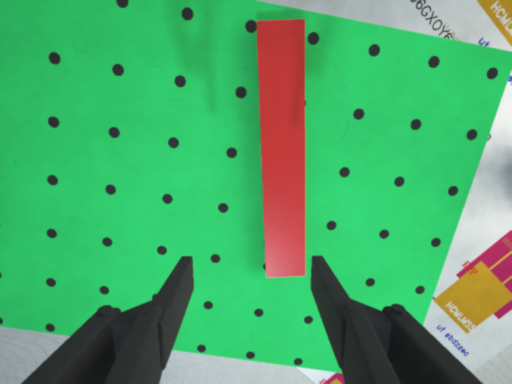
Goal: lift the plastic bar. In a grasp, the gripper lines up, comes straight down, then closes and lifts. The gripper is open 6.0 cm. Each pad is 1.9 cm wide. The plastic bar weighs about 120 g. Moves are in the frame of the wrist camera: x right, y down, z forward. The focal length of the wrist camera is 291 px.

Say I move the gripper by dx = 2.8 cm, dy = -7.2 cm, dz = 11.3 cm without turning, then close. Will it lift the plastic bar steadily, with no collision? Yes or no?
Yes

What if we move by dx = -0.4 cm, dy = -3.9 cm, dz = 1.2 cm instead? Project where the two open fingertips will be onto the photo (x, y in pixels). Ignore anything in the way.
(191, 195) and (300, 195)

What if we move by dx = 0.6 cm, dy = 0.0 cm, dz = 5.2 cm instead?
(218, 251) and (305, 251)
